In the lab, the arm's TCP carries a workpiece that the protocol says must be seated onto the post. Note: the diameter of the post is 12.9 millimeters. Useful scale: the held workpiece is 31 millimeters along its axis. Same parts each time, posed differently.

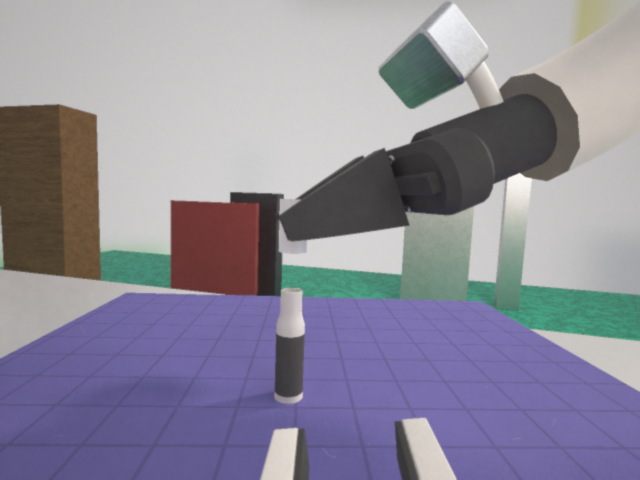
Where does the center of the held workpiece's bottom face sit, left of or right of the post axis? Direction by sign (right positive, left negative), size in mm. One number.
0.0

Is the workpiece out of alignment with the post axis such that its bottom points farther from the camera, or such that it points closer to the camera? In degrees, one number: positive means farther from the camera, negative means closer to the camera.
0

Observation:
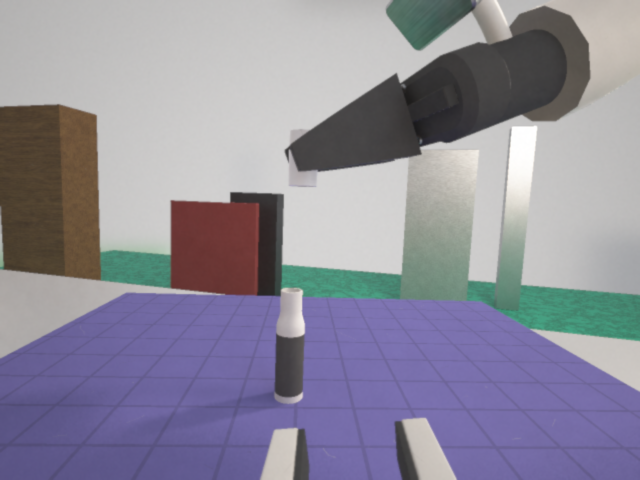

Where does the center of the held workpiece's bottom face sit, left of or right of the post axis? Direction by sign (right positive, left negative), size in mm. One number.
+4.5

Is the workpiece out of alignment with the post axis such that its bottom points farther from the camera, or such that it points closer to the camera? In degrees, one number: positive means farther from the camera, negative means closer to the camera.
0

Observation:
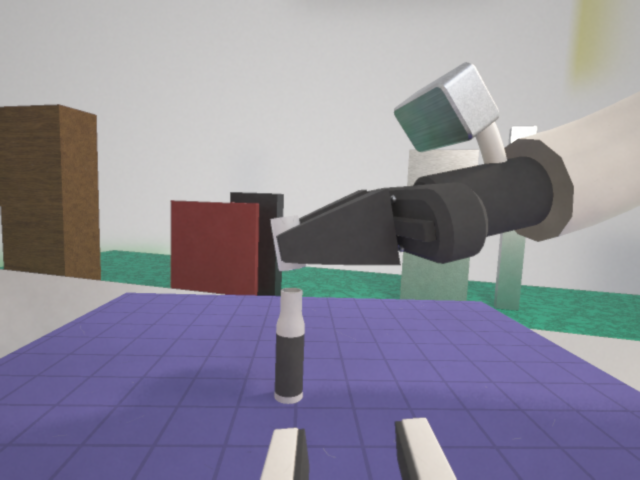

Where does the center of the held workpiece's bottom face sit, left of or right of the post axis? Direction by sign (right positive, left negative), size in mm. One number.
+0.3

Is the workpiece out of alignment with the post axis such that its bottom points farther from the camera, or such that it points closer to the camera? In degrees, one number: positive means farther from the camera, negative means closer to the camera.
-5

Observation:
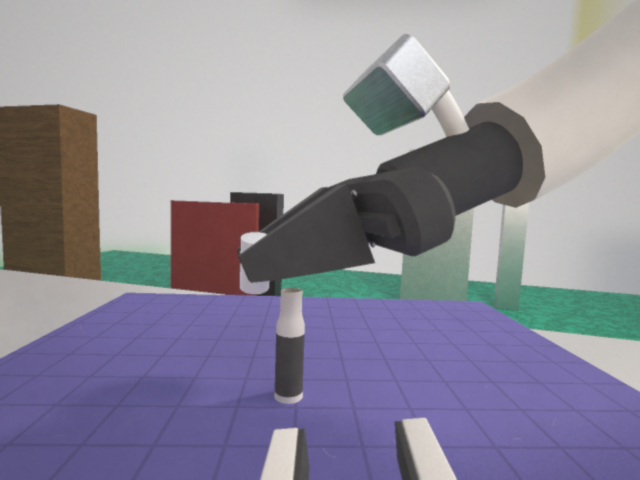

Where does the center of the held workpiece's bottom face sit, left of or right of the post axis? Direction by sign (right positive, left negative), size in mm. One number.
-22.0

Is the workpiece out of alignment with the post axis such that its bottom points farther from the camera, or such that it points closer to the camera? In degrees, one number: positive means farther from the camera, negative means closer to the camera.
+16

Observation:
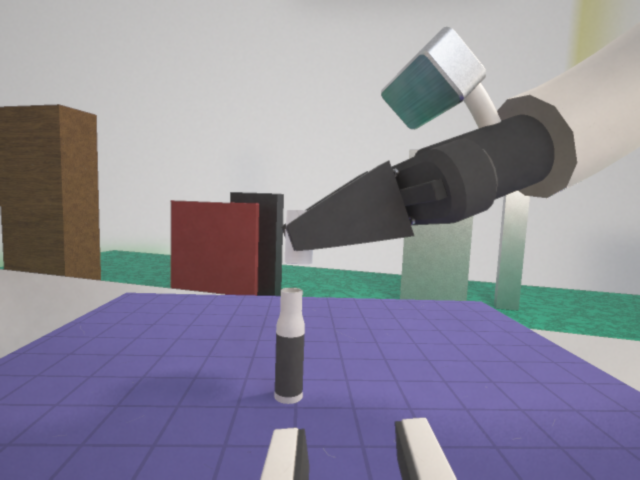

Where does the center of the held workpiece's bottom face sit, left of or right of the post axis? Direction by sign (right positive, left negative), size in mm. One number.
+3.5

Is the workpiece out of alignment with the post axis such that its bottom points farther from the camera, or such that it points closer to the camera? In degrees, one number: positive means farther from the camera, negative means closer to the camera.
-6

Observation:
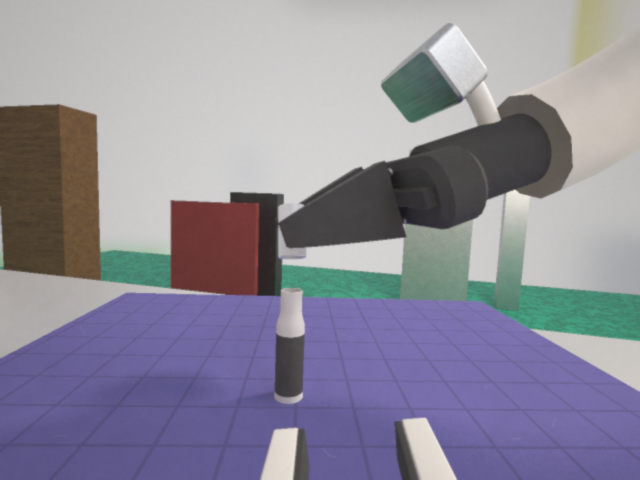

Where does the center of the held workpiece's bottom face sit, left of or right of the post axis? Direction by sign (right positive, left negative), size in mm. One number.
0.0

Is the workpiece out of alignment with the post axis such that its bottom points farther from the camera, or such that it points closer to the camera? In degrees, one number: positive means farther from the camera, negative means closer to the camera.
-18
